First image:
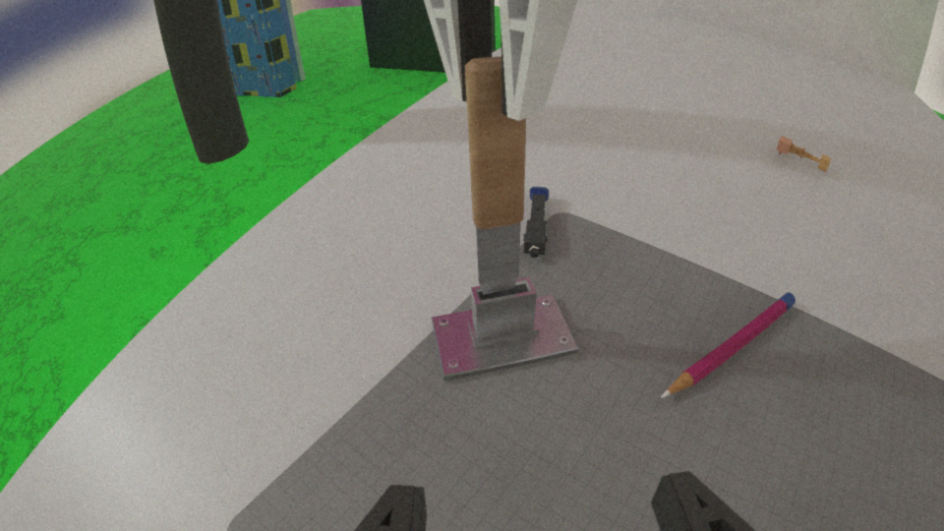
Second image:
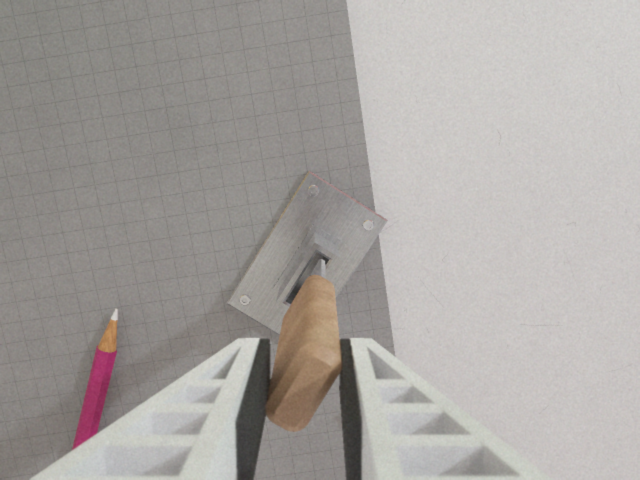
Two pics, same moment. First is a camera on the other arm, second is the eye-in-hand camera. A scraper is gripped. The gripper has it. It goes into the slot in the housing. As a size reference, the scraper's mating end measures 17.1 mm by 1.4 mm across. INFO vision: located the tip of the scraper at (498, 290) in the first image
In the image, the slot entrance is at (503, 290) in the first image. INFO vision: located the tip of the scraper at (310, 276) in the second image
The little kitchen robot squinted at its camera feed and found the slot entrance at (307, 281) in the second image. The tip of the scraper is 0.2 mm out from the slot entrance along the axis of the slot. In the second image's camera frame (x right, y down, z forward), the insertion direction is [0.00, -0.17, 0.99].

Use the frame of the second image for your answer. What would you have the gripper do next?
Shift the scraper 1.8 mm down in the image. Then guide it straight in.
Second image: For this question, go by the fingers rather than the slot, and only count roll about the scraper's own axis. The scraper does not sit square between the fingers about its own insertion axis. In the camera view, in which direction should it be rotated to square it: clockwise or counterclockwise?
Counterclockwise
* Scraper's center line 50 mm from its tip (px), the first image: (497, 189)
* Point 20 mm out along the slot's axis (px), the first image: (503, 253)
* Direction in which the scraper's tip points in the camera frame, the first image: [0.04, 0.75, 0.66]
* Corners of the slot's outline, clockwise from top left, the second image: (316, 252), (329, 260), (297, 309), (285, 301)
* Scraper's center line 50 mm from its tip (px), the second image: (307, 318)
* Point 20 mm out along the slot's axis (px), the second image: (305, 296)
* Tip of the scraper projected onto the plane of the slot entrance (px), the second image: (310, 276)
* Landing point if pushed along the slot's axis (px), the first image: (498, 291)
